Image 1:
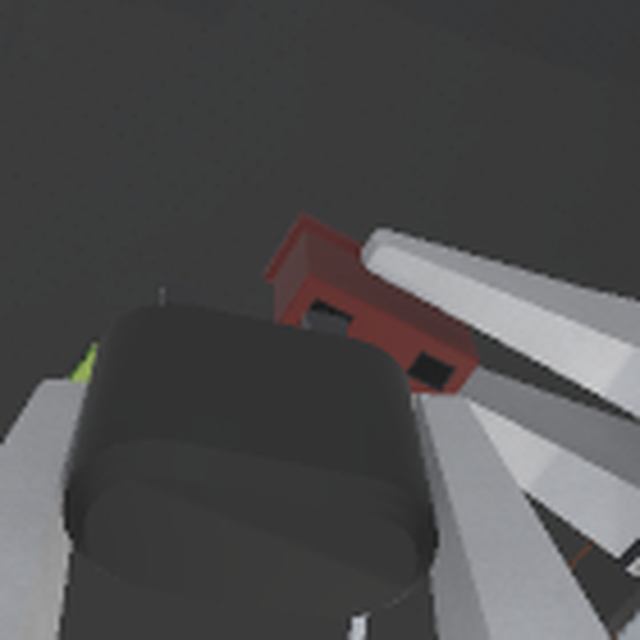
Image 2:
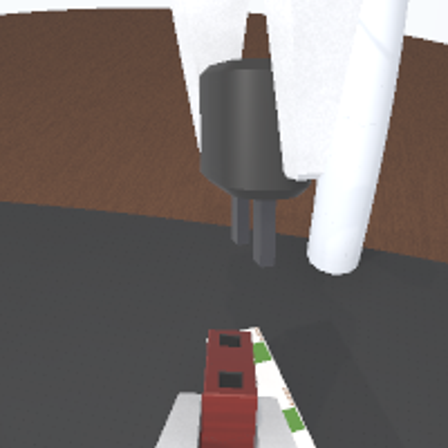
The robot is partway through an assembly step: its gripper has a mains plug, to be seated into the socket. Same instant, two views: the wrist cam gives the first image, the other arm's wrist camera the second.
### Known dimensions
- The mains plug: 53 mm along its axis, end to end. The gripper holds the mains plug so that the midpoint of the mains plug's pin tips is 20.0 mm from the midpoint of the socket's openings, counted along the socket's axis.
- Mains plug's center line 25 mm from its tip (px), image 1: (253, 406)

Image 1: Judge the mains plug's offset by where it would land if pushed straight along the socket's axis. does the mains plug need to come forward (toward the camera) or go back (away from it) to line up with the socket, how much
back, 20.4 mm

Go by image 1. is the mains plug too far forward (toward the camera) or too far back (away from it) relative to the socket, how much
too far forward, 20.4 mm
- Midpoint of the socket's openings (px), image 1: (379, 346)

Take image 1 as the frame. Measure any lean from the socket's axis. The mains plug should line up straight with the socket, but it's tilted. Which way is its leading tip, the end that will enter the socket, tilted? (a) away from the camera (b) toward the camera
b

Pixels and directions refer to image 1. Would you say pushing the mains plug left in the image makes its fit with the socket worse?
Yes

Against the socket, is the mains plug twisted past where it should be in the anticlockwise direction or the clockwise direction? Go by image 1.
anticlockwise
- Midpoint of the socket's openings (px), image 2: (230, 358)
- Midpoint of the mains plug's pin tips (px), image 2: (251, 252)
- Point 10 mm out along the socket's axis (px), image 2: (232, 321)
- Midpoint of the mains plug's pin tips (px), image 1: (253, 308)

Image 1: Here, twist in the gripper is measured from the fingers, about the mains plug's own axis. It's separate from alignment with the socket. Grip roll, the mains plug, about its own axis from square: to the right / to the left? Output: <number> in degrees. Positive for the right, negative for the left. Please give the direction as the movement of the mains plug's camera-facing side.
+11
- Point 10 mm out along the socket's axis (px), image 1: (385, 375)
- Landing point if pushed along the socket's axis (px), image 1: (254, 254)
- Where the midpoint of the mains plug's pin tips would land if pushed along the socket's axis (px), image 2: (246, 317)
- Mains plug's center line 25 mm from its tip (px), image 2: (252, 165)
